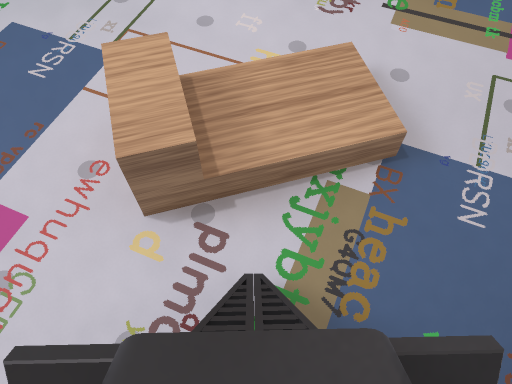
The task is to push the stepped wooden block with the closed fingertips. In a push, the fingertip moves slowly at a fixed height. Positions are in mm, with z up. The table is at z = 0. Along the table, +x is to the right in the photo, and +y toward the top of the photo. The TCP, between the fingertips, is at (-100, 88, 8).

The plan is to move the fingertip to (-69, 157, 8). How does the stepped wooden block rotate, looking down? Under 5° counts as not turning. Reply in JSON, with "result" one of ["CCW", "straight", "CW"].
{"result": "CCW"}

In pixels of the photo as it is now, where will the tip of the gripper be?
(323, 126)

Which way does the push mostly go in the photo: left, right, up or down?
up

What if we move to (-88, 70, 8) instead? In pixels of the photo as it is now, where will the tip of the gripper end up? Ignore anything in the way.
(290, 334)
